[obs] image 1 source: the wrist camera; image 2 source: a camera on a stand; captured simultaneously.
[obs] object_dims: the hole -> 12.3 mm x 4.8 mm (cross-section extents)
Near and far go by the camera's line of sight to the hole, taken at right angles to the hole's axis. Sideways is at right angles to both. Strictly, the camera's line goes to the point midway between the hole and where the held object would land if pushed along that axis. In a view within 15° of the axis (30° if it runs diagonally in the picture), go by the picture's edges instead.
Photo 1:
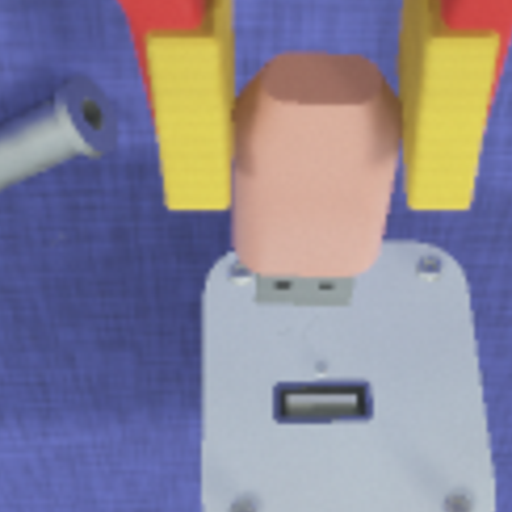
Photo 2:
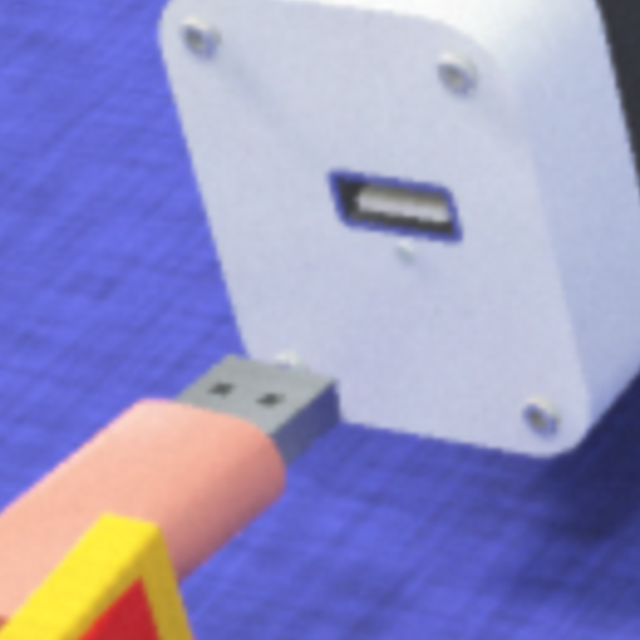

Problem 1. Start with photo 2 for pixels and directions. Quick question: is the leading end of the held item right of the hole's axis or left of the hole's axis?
Right
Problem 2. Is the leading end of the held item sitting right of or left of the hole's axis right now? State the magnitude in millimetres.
3.9 mm right
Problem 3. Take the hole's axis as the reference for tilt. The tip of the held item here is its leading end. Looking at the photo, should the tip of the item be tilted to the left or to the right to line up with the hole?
To the left.
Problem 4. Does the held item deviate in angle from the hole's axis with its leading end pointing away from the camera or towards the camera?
Away
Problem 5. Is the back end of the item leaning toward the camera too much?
Yes
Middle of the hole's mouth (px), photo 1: (322, 401)
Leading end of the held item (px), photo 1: (302, 290)
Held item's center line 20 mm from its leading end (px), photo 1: (309, 210)
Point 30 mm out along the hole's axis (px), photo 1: (328, 284)
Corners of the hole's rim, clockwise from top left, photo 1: (278, 387), (364, 385), (367, 415), (279, 418)
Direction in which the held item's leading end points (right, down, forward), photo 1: [-0.03, 0.51, 0.86]
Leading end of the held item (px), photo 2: (286, 386)
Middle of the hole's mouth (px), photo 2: (395, 206)
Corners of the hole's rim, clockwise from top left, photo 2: (334, 176), (445, 193), (455, 235), (345, 218)
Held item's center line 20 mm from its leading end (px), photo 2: (156, 494)
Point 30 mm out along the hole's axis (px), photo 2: (223, 390)
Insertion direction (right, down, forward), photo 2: [0.48, -0.56, 0.68]
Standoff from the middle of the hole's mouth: 25.0 mm
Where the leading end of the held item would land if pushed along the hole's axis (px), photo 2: (427, 232)
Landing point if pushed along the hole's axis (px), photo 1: (300, 386)
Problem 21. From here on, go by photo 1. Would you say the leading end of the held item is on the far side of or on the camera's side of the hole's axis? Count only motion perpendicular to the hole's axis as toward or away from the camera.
Far side
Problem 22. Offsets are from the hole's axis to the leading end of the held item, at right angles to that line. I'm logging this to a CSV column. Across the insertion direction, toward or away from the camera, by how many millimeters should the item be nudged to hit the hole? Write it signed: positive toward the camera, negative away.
2.3
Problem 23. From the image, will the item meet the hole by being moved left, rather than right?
No
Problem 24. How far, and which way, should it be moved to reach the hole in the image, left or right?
3.2 mm right
